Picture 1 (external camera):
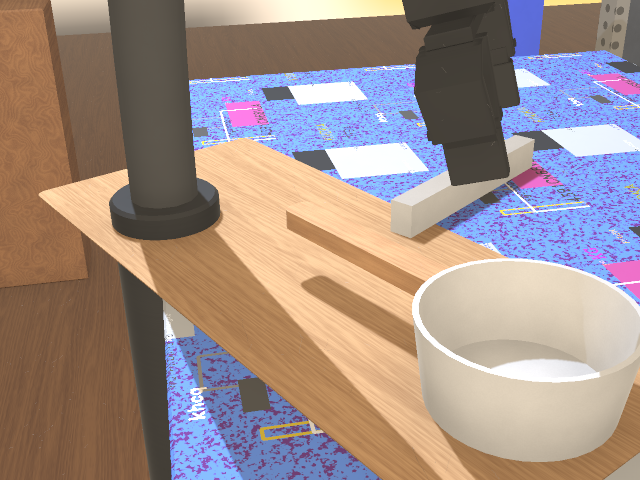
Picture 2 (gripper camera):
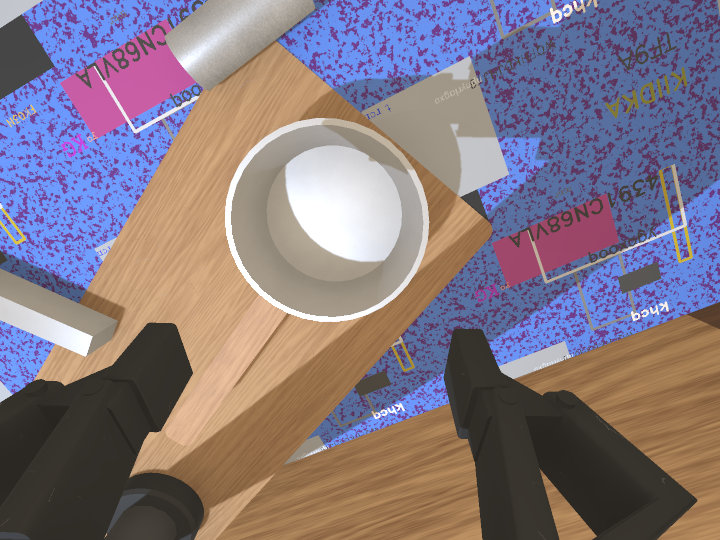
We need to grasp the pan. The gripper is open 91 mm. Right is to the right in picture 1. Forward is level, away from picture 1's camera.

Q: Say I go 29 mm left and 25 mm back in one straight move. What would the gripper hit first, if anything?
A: Nothing
